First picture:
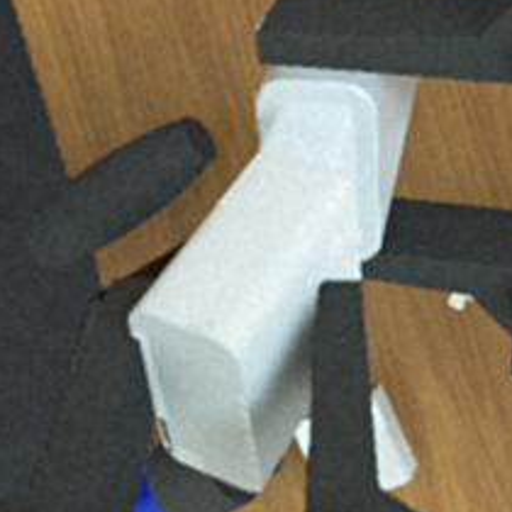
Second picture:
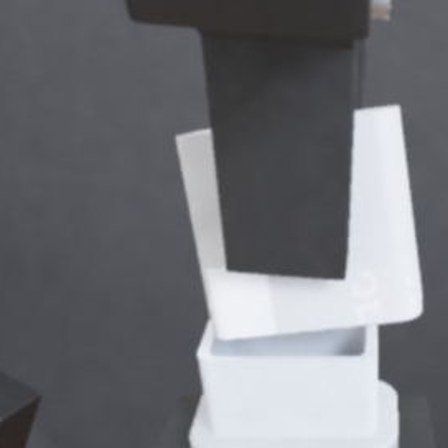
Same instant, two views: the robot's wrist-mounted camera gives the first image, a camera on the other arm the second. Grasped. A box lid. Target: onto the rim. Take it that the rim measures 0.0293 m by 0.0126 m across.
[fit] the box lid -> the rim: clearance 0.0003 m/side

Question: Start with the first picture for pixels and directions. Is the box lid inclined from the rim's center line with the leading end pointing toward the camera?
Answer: Yes
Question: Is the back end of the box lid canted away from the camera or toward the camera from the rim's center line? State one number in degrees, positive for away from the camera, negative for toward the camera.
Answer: +12
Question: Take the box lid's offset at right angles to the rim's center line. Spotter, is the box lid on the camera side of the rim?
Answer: Yes
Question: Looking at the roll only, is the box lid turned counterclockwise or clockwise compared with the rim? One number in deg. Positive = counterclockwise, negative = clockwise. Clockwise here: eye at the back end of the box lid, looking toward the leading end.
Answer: -2
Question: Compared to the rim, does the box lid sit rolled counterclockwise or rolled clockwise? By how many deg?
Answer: Clockwise, 2 degrees
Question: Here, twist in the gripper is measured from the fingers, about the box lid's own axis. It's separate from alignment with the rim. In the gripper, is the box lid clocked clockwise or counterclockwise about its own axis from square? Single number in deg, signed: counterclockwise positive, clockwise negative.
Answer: +3
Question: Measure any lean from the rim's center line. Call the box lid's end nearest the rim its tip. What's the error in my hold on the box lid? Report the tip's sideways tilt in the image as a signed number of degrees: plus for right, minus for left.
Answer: 14°
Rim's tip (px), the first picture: [298, 241]
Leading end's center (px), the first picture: [311, 242]
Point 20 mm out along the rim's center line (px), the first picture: [269, 332]
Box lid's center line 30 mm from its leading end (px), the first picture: [202, 400]
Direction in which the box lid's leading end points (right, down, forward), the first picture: [0.45, -0.60, 0.66]
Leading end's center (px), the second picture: [321, 315]
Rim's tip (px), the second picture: [290, 336]
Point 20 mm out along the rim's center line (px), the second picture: [281, 232]
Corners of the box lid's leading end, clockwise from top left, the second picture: [234, 311], [422, 291], [421, 320], [209, 342]
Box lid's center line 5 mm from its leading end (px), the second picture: [316, 285]
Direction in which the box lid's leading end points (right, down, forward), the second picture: [0.13, 0.96, 0.24]
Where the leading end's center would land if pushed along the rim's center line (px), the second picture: [323, 350]
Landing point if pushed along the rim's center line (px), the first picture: [320, 213]
